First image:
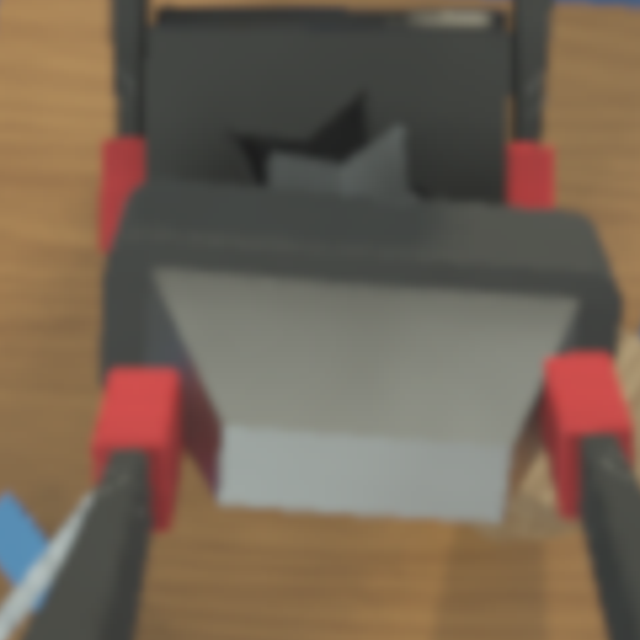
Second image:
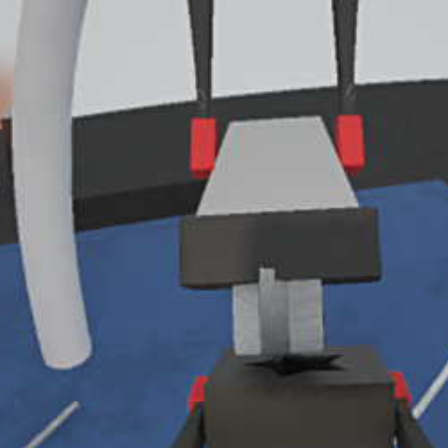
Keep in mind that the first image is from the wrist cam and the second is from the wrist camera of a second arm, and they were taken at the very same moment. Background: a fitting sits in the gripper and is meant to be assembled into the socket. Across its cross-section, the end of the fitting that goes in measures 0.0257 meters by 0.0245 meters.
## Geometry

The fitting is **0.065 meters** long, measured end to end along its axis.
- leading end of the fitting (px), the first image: x=356, y=217
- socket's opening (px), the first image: x=325, y=206
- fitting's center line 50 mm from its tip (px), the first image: x=362, y=401
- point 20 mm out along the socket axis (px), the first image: x=322, y=234
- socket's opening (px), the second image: x=298, y=363
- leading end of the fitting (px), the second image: x=284, y=353
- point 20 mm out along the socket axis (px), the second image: x=296, y=289
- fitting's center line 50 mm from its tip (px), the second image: x=277, y=173
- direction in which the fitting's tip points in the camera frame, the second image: [0.04, 0.99, -0.16]
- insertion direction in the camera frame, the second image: [0.02, 1.00, 0.04]
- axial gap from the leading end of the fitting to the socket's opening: 2.7 mm
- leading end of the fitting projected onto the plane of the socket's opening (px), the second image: x=284, y=362
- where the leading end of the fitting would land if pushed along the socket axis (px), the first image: x=356, y=214
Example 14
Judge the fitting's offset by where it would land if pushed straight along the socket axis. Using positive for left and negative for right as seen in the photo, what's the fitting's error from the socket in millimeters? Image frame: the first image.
-3.8 mm
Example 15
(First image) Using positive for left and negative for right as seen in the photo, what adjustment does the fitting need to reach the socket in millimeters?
+3.8 mm
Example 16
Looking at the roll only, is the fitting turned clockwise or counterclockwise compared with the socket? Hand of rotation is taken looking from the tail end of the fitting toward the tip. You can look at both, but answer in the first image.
clockwise
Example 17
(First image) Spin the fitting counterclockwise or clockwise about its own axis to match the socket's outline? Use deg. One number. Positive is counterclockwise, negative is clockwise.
+4
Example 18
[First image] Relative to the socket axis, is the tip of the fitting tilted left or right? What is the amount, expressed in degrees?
left, 1°
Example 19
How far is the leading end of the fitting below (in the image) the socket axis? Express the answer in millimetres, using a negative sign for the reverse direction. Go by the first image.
+1.0
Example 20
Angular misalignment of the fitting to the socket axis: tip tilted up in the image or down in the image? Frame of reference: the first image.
up
